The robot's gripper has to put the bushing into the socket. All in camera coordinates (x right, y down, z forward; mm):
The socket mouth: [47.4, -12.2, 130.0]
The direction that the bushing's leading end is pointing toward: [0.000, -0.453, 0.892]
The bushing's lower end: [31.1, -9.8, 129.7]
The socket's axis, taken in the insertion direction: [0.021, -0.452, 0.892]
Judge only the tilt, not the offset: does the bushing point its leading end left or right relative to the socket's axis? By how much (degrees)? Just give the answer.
1 degree left
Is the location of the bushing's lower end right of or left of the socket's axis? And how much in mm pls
16.3 mm left
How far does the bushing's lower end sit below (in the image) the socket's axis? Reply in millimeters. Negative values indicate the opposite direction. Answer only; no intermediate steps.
2.0
